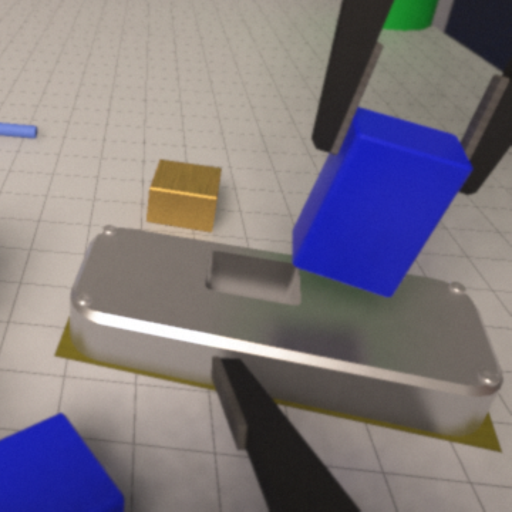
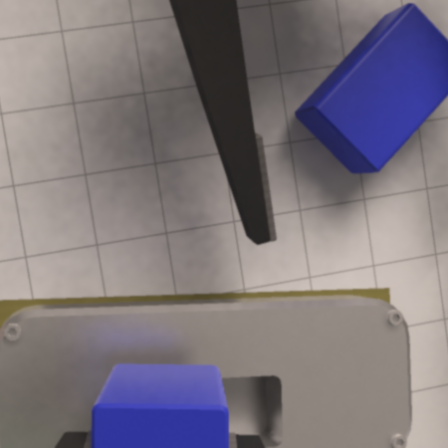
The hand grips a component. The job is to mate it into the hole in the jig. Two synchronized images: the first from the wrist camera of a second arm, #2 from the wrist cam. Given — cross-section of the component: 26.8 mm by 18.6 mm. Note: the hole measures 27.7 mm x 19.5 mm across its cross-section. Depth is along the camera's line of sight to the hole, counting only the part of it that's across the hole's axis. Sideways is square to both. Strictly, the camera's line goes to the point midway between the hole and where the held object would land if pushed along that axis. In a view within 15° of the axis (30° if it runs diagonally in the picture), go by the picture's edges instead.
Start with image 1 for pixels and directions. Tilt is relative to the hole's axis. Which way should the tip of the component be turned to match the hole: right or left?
Right
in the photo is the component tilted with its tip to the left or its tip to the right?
left
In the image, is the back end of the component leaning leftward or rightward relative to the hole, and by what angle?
Rightward, 10°
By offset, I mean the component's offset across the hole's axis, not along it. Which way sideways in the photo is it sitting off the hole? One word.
right
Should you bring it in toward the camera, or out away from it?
Out away from it
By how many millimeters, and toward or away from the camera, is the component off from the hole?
4.1 mm toward the camera.
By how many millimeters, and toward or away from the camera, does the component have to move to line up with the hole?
4.1 mm away from the camera.
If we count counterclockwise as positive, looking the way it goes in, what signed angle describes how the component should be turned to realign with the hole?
2°
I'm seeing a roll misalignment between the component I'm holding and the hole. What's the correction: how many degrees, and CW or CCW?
2° CCW
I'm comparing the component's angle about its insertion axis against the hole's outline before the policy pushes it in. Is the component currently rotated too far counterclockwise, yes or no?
No.
